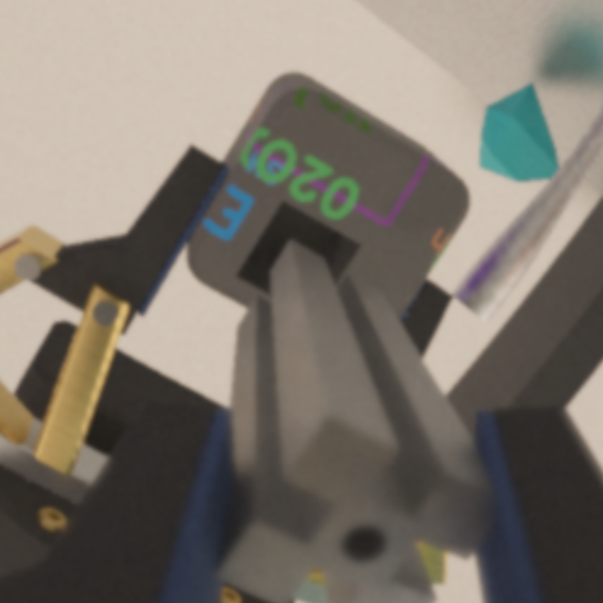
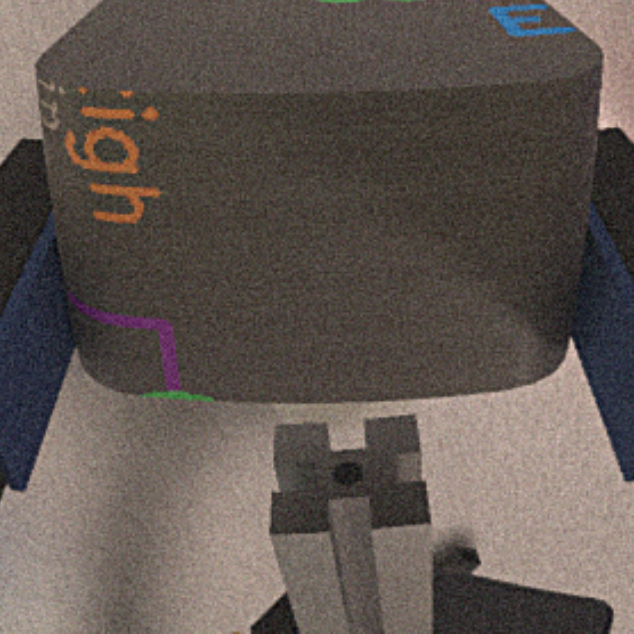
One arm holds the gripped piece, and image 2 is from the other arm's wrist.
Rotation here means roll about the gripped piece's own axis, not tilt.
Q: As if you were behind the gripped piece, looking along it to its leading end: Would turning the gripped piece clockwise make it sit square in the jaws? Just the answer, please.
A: no
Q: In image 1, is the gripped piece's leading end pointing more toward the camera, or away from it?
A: away
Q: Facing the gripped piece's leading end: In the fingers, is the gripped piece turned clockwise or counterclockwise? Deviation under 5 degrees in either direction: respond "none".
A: counterclockwise
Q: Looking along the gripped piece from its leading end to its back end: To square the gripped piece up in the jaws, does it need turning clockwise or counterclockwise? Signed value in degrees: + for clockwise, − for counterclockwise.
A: 31
